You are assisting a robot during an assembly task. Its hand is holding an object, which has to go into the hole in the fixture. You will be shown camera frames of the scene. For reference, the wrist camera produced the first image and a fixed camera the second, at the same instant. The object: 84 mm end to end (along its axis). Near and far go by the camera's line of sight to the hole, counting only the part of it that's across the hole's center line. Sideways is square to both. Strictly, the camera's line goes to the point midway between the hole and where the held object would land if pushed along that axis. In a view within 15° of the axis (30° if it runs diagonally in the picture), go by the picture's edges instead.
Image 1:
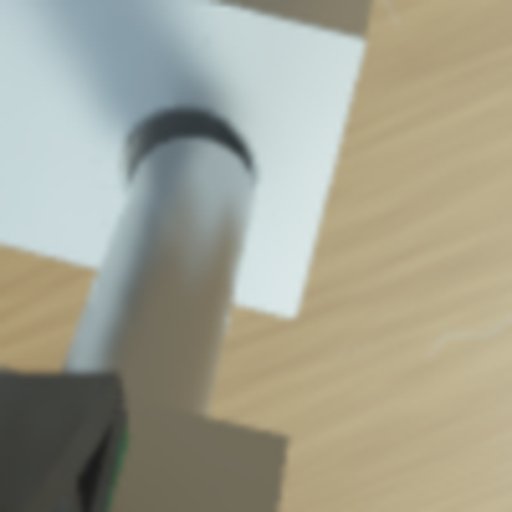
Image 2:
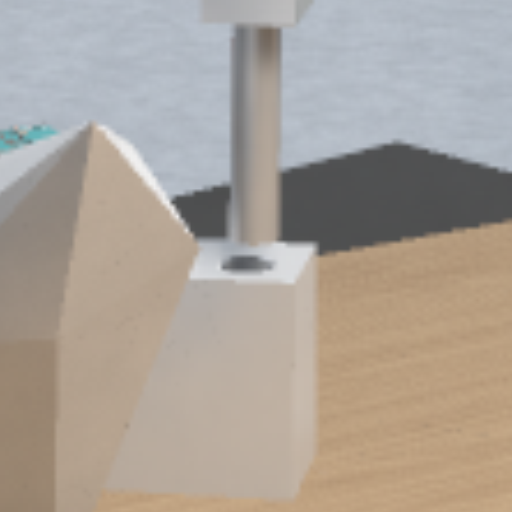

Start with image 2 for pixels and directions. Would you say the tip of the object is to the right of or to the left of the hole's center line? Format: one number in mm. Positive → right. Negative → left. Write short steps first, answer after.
Tip at [253, 237], hole at [247, 263]
Gap along the axis ≈ 6.3 mm
Pushed straight in, it lands at [253, 263]
Its miss has a component of 6.2 px right
Scale that way ≈ 4.3 px/mm
Offset = 6.2 / 4.3 = 1.4 mm
So: 1.4
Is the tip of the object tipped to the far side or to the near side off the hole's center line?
far side
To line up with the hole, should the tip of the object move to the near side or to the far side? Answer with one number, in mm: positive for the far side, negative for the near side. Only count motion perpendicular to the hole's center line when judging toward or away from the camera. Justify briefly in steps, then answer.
Image 2: tip at [253, 237], hole at [247, 263]
Image 1: tip at [193, 195], hole at [188, 171]
Let g be the gap along the axis, d the offset away from image 2's camera, and s the offset to the right in image 2
s ≈ 1.4 mm
In image 2 it looks 6.1 mm out along the axis: 0.95 g + 0.3 d = 6.1
In image 1 it looks 1.8 mm out along the axis: 0.39 g - 0.86 d - 0.31 s = 1.8
Solving: g = 6.3 mm, d = 0.3 mm
So: -0.3
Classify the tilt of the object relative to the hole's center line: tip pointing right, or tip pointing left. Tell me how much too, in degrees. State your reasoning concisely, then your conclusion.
Tip at [253, 237]
50 mm back along its center line: [257, 27]
If it were straight, that would be at [253, 24]
The difference has a component of 3.2 px right
At about 4.35 px/mm, that's 3.2 / 4.35 = 0.7 mm
Its tail end leans asin(0.7 / 50) = 1° that way, so its tip points left
So: 1° left
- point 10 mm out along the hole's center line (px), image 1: [172, 211]
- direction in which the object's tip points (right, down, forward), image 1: [0.02, -0.31, 0.95]
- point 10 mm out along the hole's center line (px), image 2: [247, 221]
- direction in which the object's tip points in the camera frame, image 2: [-0.03, 0.99, 0.16]
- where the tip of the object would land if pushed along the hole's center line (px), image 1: [202, 170]
